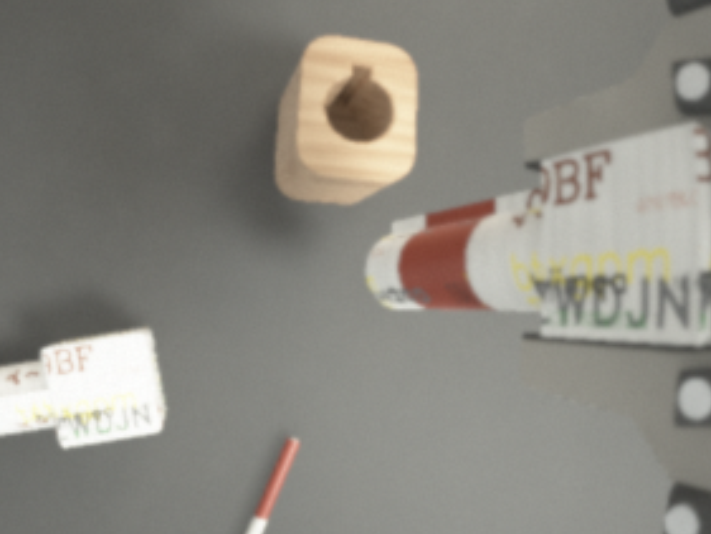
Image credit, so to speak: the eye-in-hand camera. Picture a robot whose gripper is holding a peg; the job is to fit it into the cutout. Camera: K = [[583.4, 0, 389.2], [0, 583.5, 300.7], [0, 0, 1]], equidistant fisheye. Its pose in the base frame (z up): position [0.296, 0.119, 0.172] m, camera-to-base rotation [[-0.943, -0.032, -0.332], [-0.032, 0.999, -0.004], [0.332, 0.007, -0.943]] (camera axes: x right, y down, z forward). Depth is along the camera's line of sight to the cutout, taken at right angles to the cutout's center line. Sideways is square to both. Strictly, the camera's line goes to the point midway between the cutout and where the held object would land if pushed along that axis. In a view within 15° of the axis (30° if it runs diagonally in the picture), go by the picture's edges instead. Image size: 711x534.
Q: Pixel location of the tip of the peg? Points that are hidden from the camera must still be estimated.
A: (397, 271)
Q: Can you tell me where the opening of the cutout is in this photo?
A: (360, 108)
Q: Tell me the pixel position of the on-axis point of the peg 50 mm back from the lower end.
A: (541, 259)
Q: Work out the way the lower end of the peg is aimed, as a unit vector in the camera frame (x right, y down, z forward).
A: [-0.48, 0.00, 0.88]
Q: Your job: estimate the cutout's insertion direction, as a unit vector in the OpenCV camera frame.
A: [-0.33, -0.01, 0.94]
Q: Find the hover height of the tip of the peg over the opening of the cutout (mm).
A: 2.5 mm
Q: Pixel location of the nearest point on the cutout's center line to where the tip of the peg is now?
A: (362, 105)
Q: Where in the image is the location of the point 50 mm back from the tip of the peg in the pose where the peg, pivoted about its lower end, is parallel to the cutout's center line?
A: (502, 259)
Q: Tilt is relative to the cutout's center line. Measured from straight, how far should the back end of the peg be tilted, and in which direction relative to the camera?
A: 8.4°, toward the camera
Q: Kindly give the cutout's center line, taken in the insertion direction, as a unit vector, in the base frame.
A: [0.00, 0.00, -1.00]
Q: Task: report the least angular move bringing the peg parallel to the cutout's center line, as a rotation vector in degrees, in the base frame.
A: [-1, 9, 0]
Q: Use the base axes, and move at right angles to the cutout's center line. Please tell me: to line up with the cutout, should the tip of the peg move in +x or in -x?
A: +x
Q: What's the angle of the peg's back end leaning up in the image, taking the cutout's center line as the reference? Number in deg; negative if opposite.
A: -4.5
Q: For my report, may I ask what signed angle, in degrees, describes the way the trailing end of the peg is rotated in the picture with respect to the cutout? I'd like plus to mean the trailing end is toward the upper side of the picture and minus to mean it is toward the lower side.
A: -4.5°
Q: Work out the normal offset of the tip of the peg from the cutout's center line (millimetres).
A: 42.1 mm
